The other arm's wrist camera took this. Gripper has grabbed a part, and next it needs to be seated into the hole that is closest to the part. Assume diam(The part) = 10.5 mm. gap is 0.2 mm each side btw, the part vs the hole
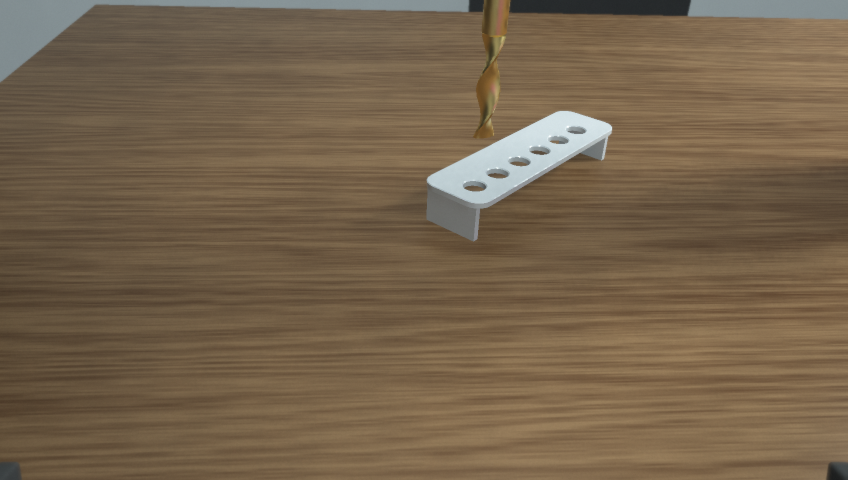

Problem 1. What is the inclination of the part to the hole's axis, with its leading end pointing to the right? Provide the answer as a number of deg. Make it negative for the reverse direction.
-1
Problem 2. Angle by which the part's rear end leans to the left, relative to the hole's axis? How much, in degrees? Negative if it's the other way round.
-1
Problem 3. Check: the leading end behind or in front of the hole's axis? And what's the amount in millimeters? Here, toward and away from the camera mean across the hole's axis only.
in front, 1 mm
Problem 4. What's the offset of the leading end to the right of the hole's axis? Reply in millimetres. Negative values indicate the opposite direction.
2
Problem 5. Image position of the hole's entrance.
[474, 185]
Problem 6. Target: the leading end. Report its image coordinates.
[483, 135]
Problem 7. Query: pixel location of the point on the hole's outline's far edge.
[475, 180]
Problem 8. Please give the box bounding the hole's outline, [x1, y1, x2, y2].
[462, 180, 486, 190]
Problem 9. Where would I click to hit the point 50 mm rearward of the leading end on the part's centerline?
[494, 24]
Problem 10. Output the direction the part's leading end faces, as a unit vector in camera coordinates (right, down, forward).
[-0.05, 0.83, 0.55]
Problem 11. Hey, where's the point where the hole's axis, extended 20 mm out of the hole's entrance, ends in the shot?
[477, 146]
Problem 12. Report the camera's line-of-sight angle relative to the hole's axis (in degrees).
62°
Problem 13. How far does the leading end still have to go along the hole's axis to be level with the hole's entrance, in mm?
26 mm
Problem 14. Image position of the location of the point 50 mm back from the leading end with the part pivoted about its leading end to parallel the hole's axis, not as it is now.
[493, 23]
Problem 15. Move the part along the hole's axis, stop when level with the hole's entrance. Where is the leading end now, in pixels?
[479, 186]
